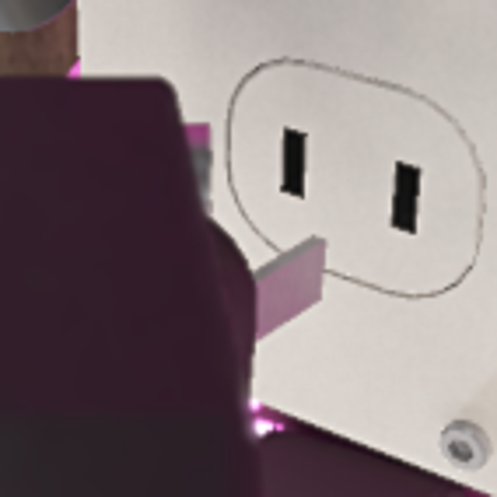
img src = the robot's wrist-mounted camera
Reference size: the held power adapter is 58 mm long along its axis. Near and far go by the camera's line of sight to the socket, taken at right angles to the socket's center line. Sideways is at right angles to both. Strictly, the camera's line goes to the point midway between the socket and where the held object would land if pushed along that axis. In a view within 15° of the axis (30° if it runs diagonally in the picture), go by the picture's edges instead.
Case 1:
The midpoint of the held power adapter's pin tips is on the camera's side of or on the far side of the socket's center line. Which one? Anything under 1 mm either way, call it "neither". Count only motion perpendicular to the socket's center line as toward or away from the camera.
neither

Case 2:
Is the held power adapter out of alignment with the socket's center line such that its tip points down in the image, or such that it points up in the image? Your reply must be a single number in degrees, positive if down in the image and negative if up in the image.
+5.6

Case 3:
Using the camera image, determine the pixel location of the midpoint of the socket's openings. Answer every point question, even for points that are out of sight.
(348, 180)

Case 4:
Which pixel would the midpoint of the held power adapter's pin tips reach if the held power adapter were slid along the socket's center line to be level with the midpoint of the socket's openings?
(346, 177)

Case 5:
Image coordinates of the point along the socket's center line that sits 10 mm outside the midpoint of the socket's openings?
(295, 223)

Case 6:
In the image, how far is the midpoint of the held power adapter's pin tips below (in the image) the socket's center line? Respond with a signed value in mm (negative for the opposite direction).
-0.4

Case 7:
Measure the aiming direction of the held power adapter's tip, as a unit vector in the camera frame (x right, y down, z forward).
[0.66, -0.38, 0.65]

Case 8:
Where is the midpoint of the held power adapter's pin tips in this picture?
(262, 246)

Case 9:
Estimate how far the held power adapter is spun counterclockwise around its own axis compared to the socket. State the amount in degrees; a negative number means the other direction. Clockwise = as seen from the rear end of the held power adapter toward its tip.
+1.0

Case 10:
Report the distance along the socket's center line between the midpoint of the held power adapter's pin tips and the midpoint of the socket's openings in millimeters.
15.5 mm
